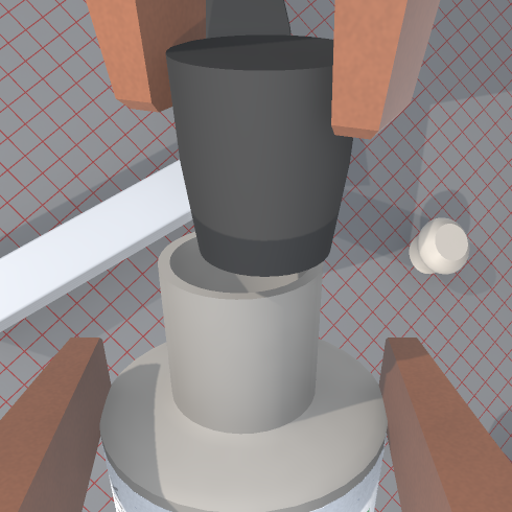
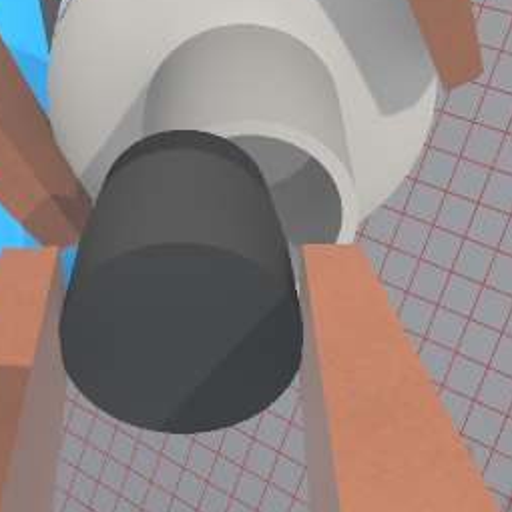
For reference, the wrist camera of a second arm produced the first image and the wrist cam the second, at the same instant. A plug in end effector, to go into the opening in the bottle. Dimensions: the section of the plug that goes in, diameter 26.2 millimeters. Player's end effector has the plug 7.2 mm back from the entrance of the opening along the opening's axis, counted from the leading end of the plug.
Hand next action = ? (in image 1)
Shift the plug 4 mm left and 10 mm farther from the camera. Then slide it straight in.
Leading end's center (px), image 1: (264, 245)
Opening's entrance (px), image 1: (240, 258)
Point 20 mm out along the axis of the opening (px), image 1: (238, 150)
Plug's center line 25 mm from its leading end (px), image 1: (265, 85)
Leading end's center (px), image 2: (185, 203)
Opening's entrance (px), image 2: (246, 219)
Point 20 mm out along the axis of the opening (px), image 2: (250, 305)
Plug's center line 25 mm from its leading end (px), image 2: (181, 319)
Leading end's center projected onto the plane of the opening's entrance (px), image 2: (185, 175)
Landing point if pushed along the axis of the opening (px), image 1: (264, 284)
